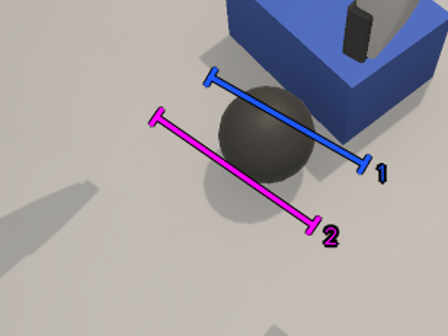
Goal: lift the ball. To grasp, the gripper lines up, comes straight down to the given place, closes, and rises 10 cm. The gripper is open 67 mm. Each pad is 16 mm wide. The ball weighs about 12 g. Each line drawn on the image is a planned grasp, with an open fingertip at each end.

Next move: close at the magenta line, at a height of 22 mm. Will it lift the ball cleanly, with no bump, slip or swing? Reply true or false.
false
